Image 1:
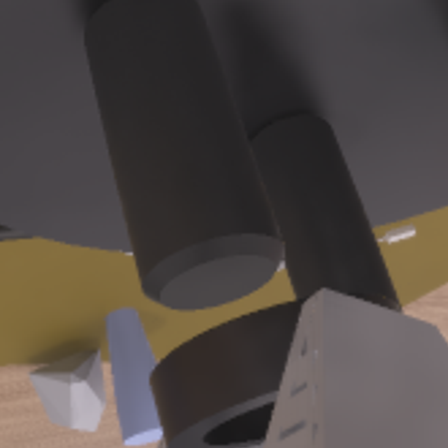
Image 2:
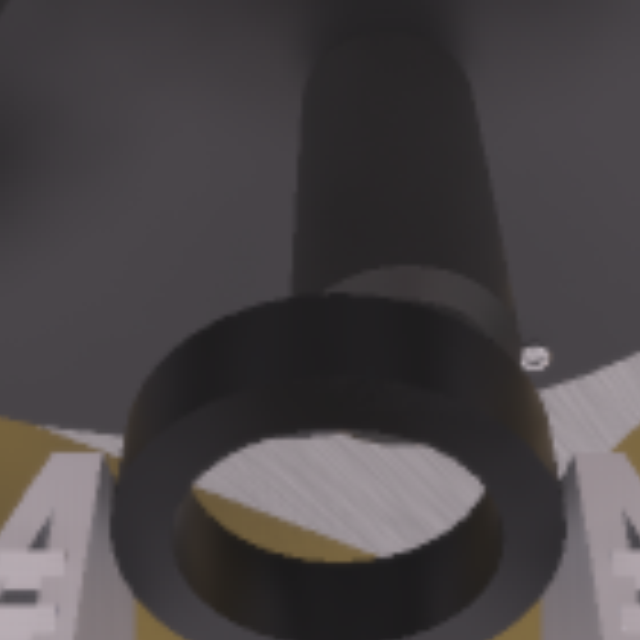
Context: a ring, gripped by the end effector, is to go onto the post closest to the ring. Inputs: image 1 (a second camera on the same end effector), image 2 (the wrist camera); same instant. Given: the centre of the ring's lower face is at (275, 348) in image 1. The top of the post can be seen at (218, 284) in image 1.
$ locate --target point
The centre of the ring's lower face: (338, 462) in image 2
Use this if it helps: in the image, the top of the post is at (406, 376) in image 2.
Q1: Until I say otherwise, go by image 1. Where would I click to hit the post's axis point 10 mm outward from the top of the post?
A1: (238, 351)
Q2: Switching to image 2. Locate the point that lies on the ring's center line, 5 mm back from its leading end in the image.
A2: (338, 510)
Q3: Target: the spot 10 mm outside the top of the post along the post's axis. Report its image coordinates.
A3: (410, 458)
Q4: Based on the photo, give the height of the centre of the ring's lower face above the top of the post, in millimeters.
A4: 12
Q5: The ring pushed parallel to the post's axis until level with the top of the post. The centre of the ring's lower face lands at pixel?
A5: (338, 360)
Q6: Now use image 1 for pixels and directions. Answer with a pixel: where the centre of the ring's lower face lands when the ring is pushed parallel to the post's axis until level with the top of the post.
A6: (248, 263)
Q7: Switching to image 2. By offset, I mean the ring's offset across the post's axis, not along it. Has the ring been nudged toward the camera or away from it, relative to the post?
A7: Toward it
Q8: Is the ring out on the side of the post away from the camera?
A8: No
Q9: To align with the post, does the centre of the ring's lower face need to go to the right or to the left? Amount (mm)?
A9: 6 mm right
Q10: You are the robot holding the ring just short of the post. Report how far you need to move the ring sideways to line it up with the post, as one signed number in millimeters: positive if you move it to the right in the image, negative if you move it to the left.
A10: +6 mm
